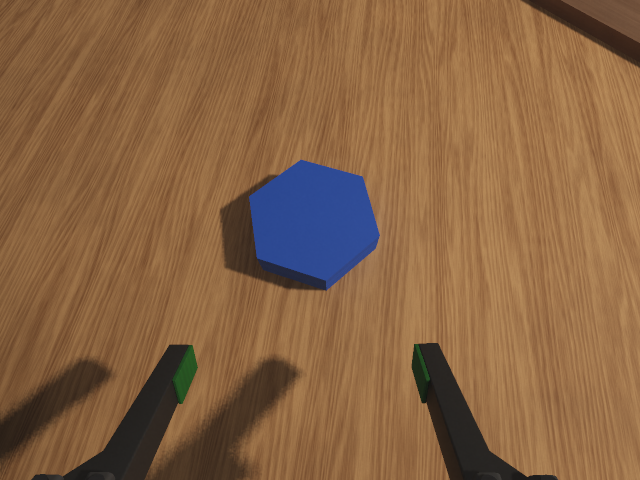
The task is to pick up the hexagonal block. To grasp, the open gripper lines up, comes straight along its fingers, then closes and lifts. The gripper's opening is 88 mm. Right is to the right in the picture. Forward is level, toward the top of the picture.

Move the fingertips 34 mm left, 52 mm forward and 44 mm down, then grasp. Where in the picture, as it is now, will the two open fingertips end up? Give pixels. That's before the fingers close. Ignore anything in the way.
(177, 271) and (328, 269)

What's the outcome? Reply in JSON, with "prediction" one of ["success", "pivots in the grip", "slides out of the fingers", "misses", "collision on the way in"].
{"prediction": "collision on the way in"}
